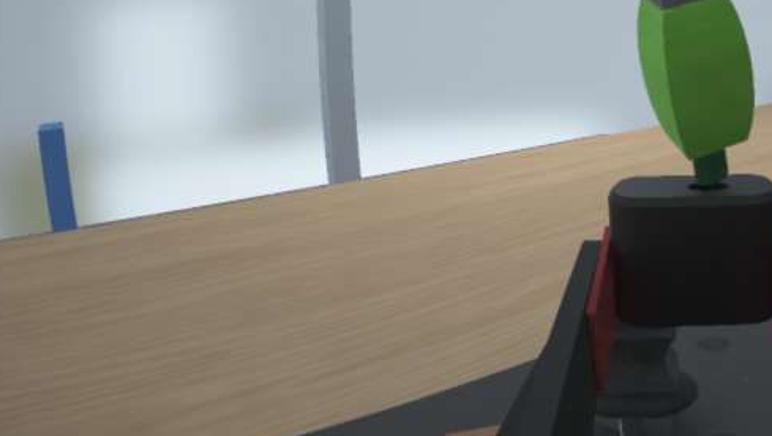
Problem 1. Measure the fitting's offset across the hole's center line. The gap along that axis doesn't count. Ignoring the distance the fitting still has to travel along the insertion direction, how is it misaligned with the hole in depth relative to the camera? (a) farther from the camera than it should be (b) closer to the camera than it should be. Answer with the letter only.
a
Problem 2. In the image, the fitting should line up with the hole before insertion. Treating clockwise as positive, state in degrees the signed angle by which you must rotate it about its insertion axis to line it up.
+21°
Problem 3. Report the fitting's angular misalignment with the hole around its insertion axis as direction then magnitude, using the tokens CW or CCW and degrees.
CCW 21
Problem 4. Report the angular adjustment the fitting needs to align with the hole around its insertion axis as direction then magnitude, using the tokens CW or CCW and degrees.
CW 21
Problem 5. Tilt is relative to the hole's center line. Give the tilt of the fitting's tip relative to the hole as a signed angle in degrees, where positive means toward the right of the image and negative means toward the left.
+7°
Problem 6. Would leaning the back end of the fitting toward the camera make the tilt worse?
Yes
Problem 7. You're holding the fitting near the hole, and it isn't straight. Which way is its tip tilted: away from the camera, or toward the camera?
away
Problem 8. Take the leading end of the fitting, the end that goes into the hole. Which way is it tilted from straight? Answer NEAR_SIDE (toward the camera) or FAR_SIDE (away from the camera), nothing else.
FAR_SIDE
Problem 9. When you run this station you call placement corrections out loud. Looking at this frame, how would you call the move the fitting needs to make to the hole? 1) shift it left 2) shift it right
1
